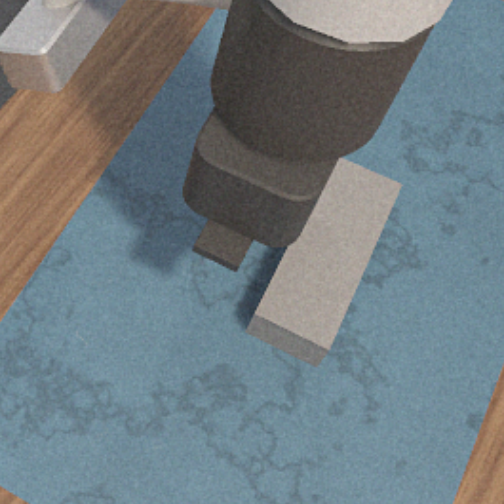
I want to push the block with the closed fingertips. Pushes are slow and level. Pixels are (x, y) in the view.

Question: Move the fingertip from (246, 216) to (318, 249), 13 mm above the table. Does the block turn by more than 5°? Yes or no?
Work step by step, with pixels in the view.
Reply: In the view, it goes mostly right.
The center of mass is at (325, 256).
The push's line passes through the center of mass.
Pushing right, through the center of mass, slides it with almost no turn.
Answer: No
